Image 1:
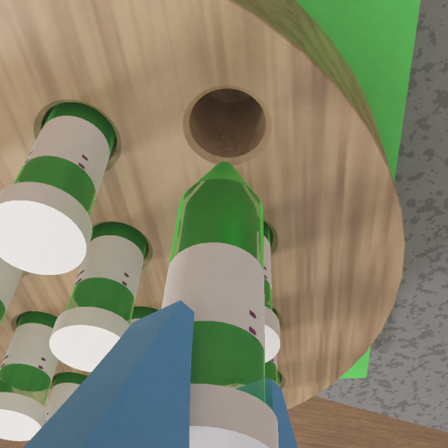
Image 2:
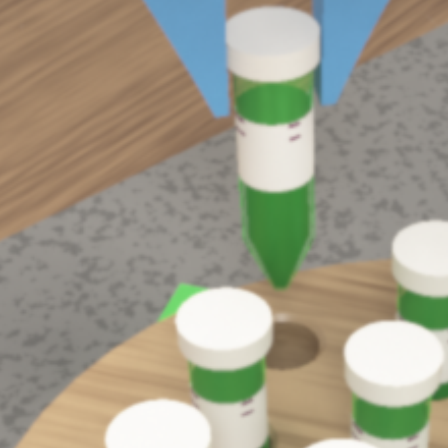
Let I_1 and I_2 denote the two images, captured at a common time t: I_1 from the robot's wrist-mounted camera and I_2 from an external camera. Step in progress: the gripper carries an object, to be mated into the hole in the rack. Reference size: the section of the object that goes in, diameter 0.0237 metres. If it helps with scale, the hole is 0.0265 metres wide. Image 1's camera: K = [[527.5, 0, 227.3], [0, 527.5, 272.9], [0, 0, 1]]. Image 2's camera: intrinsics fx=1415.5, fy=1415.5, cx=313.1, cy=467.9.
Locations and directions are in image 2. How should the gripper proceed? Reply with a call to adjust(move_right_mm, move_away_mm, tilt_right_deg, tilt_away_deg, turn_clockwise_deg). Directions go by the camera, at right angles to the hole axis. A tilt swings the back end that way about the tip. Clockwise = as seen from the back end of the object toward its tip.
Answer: adjust(0.1, 0.0, 1, 0, 0)
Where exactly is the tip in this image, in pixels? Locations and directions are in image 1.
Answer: (224, 169)
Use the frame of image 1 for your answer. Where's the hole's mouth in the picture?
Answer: (227, 127)
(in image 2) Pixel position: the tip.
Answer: (280, 285)
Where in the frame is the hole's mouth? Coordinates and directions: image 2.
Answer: (282, 341)
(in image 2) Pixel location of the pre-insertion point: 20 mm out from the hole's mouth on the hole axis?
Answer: (281, 296)
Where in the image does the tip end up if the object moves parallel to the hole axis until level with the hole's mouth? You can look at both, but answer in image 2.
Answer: (282, 341)
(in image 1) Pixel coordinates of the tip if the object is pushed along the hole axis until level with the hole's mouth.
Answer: (227, 127)
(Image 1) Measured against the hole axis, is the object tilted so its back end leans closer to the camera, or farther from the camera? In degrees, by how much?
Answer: 0 deg
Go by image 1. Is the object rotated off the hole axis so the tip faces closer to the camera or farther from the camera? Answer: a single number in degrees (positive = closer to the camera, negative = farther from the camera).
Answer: 0
